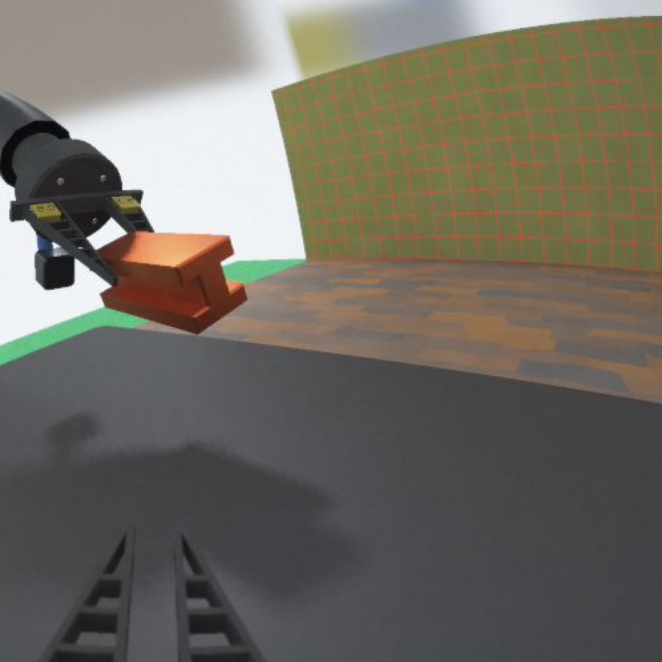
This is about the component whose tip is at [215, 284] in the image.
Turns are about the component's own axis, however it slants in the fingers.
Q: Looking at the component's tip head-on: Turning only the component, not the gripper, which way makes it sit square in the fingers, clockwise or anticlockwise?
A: Clockwise
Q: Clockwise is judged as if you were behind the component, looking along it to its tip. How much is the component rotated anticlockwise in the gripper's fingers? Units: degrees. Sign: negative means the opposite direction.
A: -18
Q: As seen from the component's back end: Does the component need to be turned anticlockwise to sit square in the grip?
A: Yes
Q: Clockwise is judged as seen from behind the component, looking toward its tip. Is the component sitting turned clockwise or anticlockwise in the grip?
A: Clockwise
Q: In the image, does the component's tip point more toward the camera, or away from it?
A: Toward
